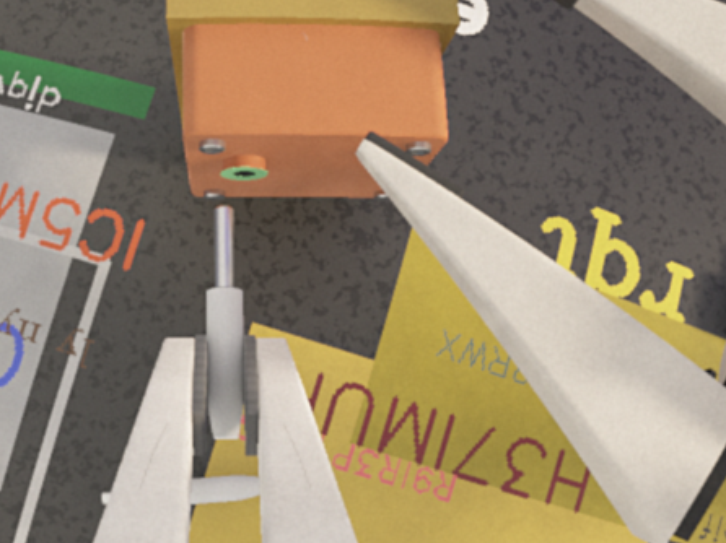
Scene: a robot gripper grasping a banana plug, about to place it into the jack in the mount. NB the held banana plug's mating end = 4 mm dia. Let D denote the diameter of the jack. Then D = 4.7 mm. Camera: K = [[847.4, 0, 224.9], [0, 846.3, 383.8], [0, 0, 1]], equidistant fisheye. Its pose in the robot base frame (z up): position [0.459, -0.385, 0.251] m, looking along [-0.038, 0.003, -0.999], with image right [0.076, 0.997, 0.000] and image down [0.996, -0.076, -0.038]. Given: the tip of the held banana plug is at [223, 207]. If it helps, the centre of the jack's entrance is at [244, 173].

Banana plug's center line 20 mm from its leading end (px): [224, 301]
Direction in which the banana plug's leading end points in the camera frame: [-0.01, -0.99, 0.12]
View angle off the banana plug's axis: 71 degrees
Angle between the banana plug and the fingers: 46 degrees
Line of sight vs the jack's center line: 74 degrees
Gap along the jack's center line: 6.8 mm
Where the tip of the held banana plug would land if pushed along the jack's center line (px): [223, 176]
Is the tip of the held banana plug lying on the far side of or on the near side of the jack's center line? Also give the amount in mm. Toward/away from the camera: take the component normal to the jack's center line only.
Far side, 1.7 mm
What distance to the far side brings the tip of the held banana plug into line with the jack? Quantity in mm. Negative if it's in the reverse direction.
-1.7
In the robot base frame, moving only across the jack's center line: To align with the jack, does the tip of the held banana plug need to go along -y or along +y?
+y
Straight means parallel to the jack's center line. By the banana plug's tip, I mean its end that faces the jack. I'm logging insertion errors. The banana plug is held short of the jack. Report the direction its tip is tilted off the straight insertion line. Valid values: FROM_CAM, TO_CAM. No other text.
FROM_CAM
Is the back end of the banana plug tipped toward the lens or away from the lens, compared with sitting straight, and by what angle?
Toward the lens, 5°
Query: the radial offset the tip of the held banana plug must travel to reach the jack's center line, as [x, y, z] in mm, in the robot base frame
[0.3, 4.3, 1.8]
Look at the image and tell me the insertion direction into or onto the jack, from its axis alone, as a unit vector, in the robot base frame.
[-1.00, 0.07, 0.00]
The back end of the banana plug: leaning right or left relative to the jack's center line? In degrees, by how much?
0 degrees
